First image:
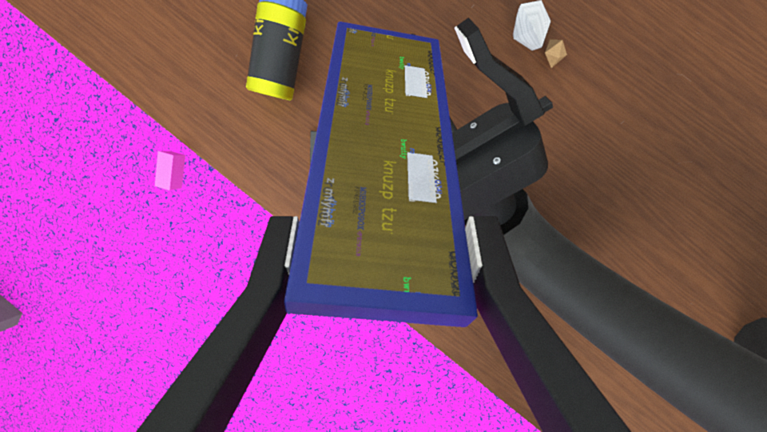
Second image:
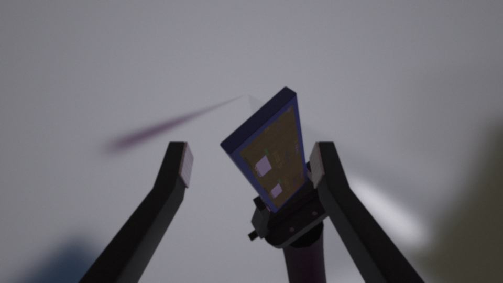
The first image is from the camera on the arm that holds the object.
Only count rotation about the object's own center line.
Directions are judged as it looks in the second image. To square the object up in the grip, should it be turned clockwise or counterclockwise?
Clockwise

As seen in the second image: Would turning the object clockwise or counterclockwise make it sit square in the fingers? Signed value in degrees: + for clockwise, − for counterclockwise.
+10

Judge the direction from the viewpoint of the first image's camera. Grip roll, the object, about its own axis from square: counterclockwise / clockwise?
Clockwise

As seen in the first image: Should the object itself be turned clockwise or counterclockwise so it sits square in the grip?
Counterclockwise
